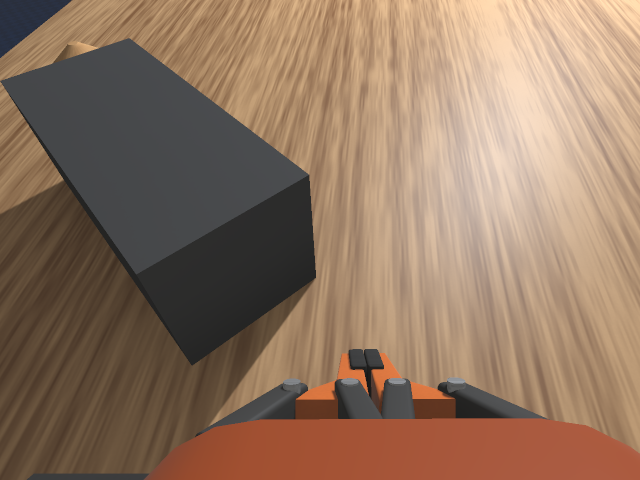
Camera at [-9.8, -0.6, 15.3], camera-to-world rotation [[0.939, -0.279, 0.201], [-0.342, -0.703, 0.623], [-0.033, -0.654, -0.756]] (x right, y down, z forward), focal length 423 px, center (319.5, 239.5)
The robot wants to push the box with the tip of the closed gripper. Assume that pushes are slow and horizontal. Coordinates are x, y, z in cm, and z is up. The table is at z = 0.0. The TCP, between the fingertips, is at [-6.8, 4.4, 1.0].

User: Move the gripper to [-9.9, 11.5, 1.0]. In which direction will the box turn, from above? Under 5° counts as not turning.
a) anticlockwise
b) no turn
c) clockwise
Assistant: b
